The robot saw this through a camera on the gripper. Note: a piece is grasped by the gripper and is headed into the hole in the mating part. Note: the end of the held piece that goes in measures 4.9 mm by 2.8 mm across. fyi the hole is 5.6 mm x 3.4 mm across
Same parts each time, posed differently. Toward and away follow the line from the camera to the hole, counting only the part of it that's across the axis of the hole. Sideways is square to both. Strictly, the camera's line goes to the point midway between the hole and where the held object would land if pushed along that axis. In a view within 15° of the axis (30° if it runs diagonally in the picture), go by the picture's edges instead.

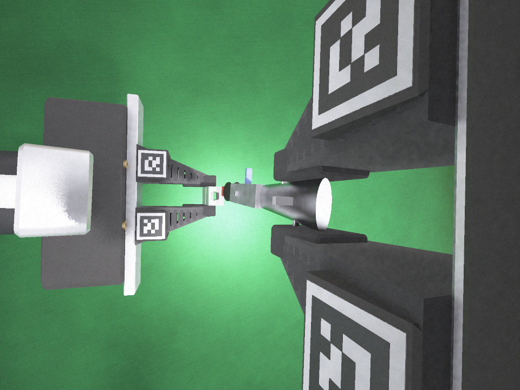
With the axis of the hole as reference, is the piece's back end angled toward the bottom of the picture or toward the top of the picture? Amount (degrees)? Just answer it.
3 degrees down
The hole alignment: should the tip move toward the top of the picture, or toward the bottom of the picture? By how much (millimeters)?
2.8 mm down
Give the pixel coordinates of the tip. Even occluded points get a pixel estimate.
(224, 191)
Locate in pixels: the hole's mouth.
(216, 196)

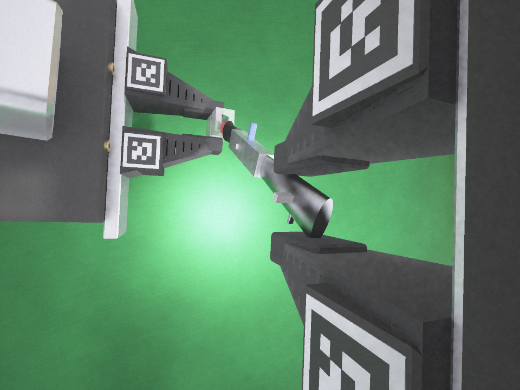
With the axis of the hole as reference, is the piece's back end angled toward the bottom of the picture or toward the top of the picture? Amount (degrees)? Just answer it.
27 degrees down
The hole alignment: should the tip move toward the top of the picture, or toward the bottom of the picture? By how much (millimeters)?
3.5 mm up
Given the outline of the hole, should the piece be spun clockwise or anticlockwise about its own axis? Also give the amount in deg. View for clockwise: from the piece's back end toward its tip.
0 degrees
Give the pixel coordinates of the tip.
(223, 126)
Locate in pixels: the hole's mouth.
(225, 120)

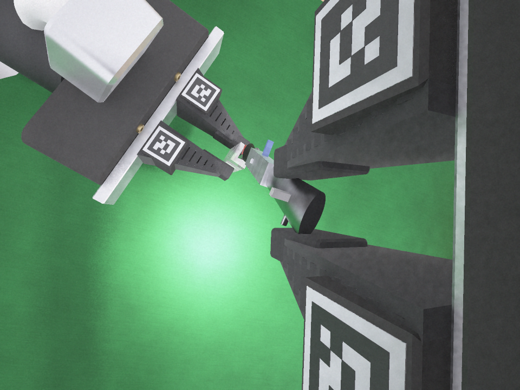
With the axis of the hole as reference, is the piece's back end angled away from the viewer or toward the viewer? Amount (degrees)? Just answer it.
17 degrees toward
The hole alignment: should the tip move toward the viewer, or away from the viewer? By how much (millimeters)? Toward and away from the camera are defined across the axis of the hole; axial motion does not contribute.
1.0 mm away
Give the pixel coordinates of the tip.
(245, 149)
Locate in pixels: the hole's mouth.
(242, 155)

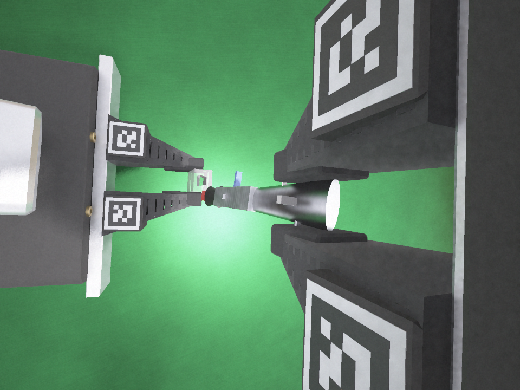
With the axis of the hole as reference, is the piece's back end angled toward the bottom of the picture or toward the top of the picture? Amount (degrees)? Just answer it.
1 degree down
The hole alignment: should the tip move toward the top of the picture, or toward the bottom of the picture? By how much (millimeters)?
7.7 mm up
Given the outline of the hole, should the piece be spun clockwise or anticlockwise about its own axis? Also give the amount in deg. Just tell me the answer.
5 degrees anticlockwise
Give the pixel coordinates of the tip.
(204, 195)
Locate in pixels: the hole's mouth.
(203, 180)

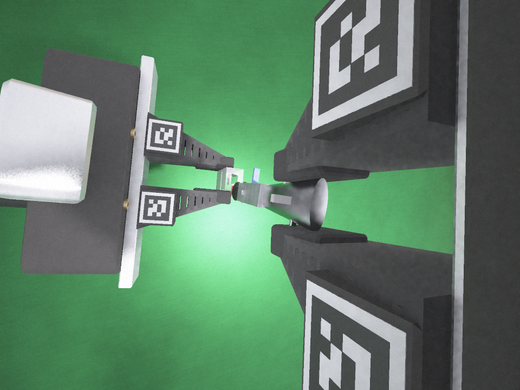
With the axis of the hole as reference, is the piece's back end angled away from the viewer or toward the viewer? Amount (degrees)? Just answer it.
5 degrees toward
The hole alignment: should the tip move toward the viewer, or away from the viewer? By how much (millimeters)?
1.9 mm away
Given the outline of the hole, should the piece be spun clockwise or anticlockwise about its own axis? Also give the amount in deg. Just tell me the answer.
3 degrees anticlockwise
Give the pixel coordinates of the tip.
(233, 190)
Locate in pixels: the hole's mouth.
(234, 179)

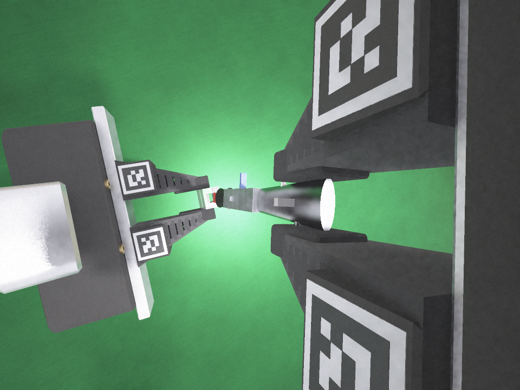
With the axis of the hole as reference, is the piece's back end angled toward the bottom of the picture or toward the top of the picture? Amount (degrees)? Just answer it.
1 degree down
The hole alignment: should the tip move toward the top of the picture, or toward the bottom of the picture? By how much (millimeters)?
0.0 mm
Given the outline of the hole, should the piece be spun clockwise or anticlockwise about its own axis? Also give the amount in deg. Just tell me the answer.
14 degrees anticlockwise
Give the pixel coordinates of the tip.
(215, 197)
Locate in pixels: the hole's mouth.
(212, 197)

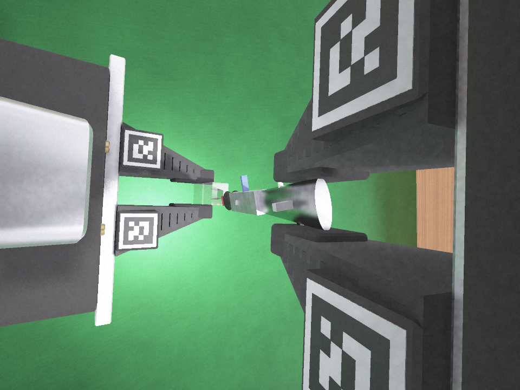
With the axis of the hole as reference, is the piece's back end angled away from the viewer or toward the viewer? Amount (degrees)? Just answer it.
16 degrees toward
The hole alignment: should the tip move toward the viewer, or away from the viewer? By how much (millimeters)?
1.8 mm toward
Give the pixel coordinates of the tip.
(224, 200)
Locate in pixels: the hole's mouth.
(220, 194)

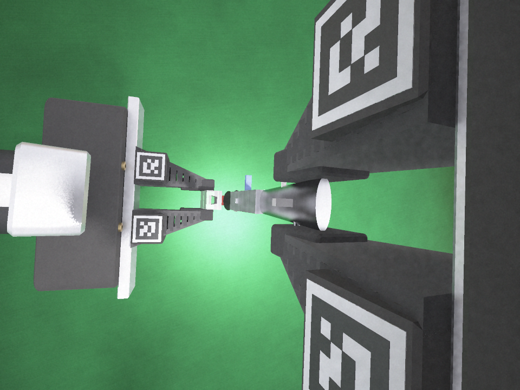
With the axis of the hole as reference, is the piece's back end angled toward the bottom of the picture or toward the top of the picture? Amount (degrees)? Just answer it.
0 degrees
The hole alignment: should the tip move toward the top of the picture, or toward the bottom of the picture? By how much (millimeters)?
0.0 mm
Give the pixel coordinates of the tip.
(224, 200)
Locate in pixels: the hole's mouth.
(214, 200)
